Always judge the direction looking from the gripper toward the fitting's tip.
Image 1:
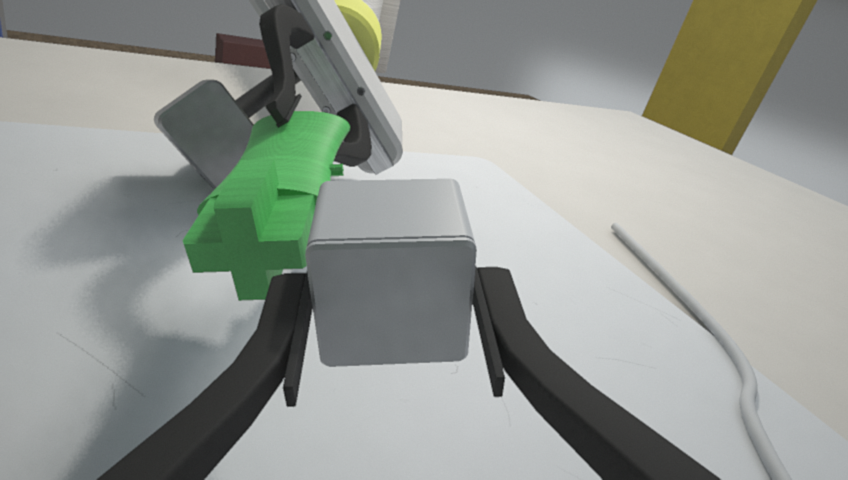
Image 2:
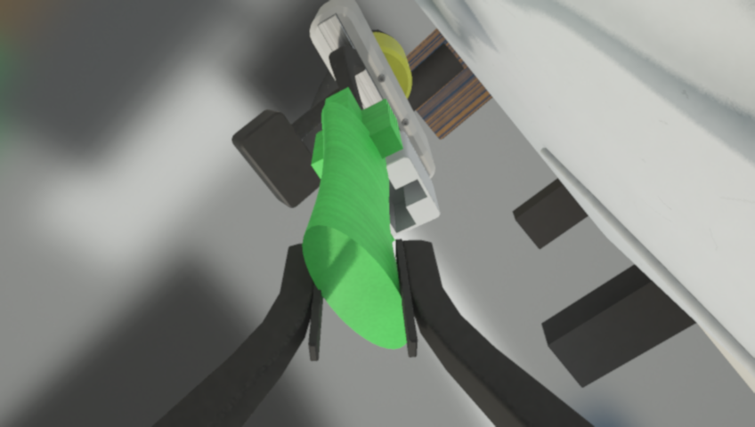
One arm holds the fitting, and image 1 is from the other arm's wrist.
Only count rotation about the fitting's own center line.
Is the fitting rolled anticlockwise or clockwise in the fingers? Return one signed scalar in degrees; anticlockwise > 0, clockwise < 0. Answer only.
27
